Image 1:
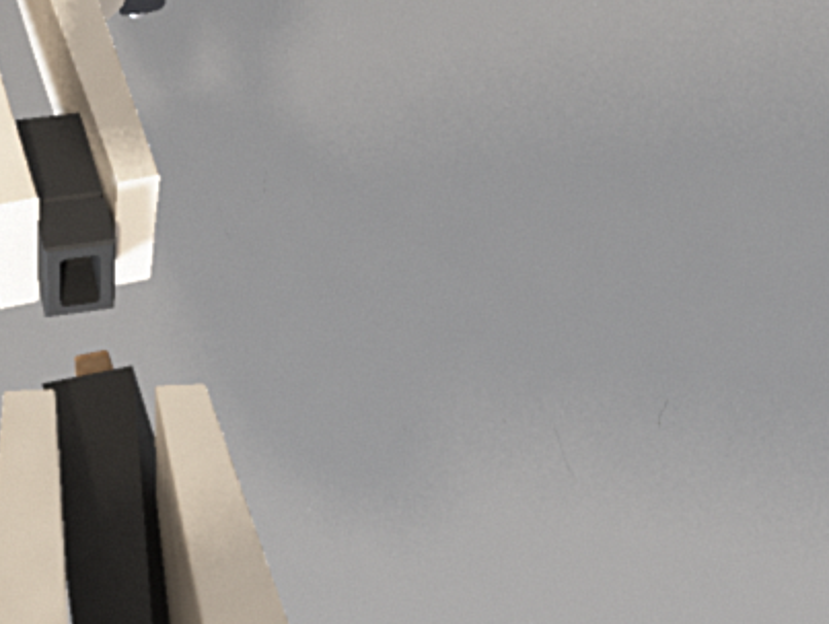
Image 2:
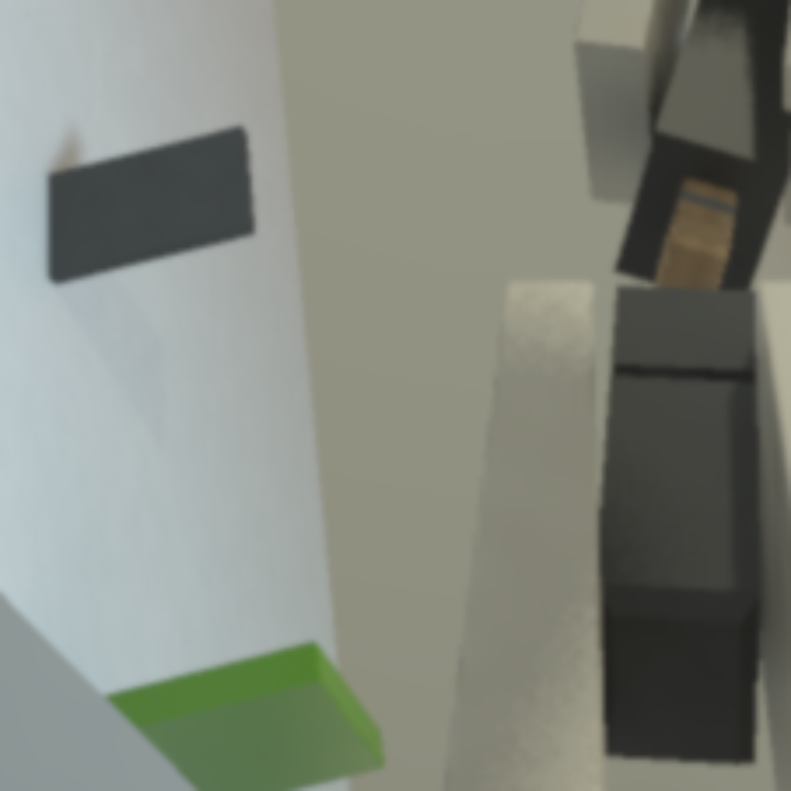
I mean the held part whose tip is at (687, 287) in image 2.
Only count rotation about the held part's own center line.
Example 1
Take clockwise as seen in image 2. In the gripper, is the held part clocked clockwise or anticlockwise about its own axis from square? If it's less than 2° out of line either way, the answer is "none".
clockwise
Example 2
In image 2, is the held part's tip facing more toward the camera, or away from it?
toward
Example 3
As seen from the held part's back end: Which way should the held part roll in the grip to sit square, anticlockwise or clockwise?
clockwise
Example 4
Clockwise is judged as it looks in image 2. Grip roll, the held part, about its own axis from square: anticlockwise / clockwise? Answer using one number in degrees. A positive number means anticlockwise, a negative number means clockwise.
-13
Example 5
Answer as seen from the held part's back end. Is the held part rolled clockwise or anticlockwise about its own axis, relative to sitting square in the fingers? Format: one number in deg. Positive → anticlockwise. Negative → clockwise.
13
